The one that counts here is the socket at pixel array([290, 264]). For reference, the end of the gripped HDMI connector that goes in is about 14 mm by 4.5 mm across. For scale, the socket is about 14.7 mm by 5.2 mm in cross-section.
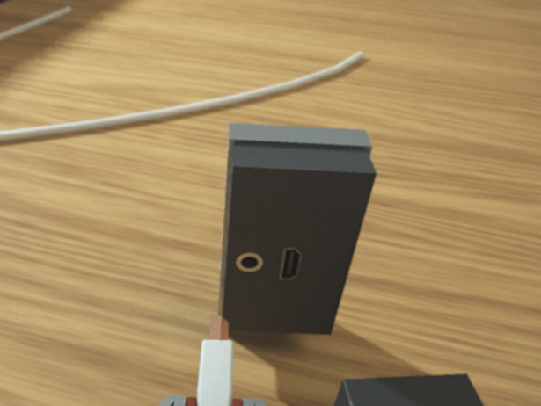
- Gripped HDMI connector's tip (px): (219, 334)
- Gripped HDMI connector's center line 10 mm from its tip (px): (217, 367)
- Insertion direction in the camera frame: [0.01, -0.55, 0.84]
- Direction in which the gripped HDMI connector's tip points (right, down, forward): [0.03, -0.45, 0.89]
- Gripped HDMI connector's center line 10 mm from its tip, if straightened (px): (218, 370)
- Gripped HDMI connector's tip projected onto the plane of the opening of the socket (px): (222, 234)

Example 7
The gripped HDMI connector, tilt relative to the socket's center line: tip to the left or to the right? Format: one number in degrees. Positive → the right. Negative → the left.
+1

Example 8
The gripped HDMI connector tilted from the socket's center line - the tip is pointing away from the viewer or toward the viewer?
Away

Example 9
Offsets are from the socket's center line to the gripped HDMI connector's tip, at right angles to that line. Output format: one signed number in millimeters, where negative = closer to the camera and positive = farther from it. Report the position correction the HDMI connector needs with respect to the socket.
15.8

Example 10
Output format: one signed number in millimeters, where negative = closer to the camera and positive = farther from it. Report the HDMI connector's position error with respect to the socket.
-15.8
